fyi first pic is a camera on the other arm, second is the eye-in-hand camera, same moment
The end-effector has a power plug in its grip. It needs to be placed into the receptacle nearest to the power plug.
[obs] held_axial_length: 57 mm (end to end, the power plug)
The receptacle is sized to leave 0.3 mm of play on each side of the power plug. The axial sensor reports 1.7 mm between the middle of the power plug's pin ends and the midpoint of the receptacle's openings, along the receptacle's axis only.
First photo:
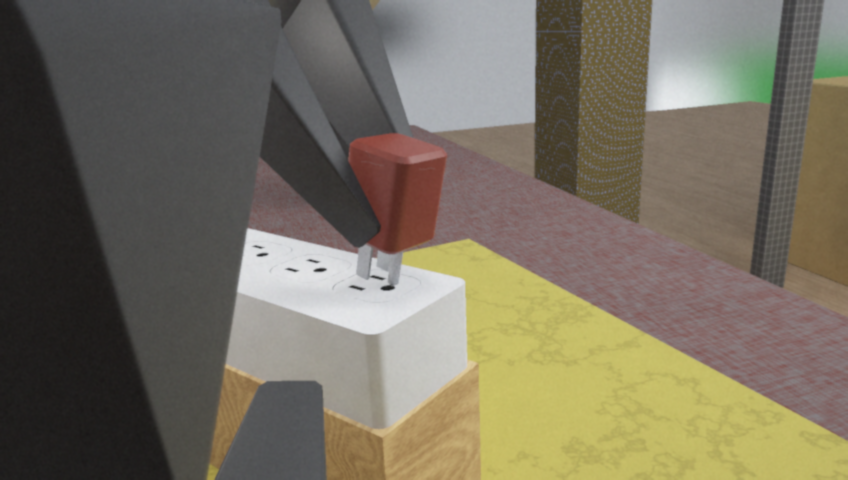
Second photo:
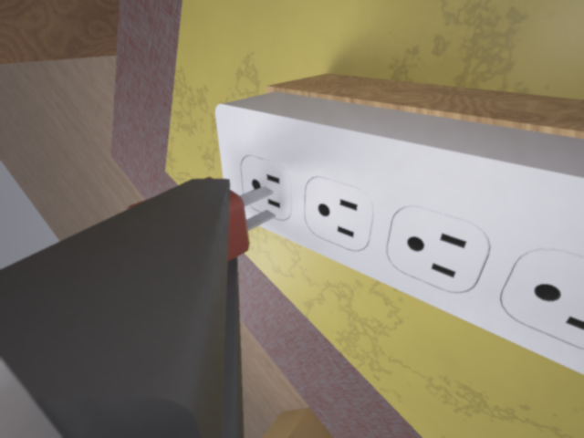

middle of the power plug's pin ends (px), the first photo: [382, 277]
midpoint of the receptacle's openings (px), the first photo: [376, 285]
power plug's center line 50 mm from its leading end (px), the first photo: [397, 161]
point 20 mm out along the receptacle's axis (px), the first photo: [373, 238]
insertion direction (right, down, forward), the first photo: [0.05, 0.95, 0.32]
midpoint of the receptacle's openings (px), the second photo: [265, 188]
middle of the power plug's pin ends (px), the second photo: [264, 197]
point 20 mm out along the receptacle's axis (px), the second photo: [234, 204]
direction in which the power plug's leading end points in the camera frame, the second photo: [0.75, -0.40, 0.53]
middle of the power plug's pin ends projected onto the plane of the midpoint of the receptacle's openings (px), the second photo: [266, 196]
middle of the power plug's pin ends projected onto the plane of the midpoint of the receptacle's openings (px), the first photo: [382, 281]
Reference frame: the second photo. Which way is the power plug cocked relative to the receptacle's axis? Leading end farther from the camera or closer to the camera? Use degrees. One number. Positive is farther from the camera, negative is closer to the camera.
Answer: -10.9
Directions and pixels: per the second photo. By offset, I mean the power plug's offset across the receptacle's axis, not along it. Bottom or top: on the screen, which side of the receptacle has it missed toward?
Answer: bottom
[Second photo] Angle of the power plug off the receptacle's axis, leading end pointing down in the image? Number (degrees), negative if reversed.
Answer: 3.9
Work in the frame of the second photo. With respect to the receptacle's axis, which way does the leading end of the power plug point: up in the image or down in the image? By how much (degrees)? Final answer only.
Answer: down, 3.9°
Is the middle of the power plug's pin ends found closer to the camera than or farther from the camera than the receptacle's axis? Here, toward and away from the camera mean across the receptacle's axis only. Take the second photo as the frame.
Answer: farther
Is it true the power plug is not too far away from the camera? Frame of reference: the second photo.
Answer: No
